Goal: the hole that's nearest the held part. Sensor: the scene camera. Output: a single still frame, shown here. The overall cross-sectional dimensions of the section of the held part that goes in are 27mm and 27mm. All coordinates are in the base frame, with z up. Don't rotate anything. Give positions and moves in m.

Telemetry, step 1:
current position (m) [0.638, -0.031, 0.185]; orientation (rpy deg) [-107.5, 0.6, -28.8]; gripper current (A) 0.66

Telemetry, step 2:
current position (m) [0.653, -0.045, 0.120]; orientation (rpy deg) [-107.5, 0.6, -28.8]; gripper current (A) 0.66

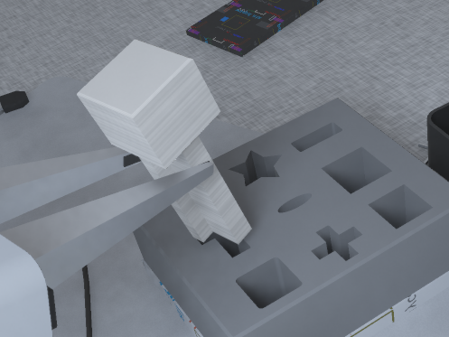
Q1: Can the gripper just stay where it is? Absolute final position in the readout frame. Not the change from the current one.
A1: [0.653, -0.045, 0.120]
